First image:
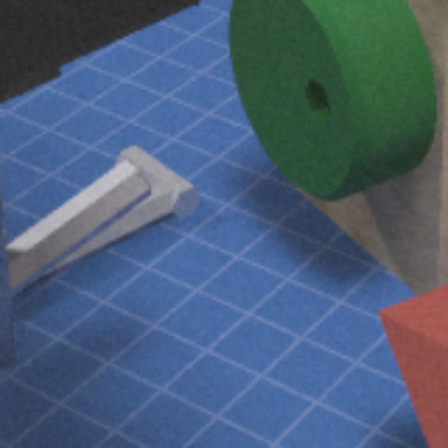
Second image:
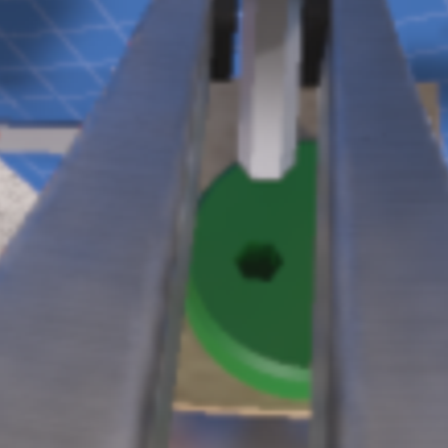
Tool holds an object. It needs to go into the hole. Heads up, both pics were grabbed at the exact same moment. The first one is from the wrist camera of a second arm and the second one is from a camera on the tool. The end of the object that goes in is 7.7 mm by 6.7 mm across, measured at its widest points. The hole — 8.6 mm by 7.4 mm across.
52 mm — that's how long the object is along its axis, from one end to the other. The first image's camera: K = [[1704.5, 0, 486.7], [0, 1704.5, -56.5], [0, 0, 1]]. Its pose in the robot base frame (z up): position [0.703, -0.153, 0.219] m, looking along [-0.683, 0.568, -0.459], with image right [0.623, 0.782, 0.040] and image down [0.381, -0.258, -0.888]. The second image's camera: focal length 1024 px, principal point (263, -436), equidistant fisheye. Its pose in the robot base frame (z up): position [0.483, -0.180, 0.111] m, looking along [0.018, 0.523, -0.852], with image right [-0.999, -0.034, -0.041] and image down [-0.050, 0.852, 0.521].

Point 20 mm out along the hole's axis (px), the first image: (223, 135)
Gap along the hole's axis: 36.4 mm
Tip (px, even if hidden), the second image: (266, 163)
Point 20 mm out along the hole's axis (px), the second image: (262, 218)
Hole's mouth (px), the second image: (258, 261)
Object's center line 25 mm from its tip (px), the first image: (17, 265)
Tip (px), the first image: (140, 175)
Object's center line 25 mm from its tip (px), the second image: (271, 28)
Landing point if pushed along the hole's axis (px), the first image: (318, 109)
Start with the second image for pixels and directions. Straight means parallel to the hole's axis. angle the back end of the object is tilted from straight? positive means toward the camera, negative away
-19.3°
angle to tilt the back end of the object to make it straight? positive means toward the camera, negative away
+19.3°
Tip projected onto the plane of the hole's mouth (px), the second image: (258, 250)
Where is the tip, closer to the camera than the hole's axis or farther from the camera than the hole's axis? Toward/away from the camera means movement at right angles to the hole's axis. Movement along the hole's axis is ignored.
Farther
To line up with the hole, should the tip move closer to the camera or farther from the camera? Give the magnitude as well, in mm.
Closer, 2.0 mm
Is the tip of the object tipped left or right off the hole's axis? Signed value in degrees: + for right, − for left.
+1.9
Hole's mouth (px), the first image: (317, 100)
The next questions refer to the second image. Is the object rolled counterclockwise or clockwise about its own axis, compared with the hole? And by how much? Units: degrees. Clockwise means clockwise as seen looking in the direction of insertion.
Clockwise, 1.0°
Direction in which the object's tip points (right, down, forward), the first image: [0.74, -0.54, 0.40]
